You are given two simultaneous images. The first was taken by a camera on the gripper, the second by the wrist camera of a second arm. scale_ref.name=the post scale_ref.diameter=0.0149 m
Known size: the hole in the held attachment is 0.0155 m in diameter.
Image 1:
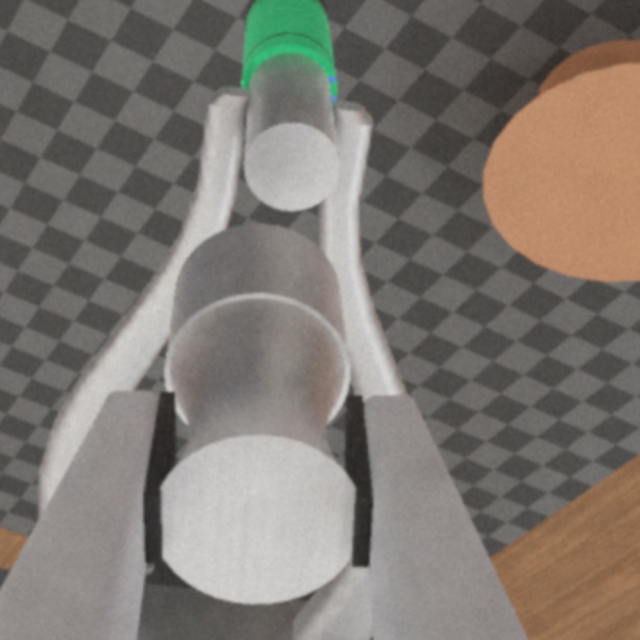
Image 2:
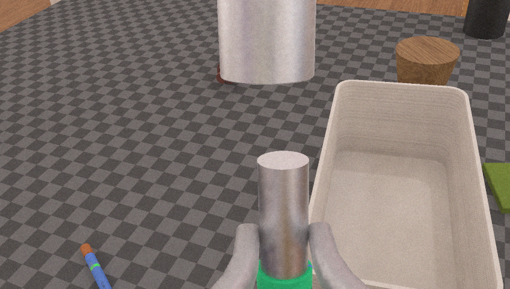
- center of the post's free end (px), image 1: [291, 167]
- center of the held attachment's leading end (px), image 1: [257, 297]
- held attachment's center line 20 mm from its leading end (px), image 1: [257, 375]
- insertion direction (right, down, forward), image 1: [0.00, -0.40, 0.91]
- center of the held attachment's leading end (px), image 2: [267, 75]
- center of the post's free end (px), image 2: [282, 159]
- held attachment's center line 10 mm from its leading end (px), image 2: [266, 34]
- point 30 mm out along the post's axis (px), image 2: [281, 53]
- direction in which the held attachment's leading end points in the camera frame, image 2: [0.02, 0.94, 0.33]
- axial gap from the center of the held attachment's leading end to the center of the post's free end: 26.0 mm
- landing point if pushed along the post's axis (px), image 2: [269, 172]
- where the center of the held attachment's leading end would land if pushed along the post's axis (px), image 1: [259, 217]
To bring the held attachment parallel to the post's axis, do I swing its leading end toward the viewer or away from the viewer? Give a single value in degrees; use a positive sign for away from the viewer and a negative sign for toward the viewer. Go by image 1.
0
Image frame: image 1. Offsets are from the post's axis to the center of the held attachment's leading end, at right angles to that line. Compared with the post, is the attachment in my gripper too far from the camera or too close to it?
It's too far from the camera.
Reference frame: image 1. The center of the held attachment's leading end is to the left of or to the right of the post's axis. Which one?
left
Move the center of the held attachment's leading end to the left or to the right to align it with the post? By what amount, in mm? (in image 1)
5.2 mm right
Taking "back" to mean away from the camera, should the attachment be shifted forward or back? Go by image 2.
back
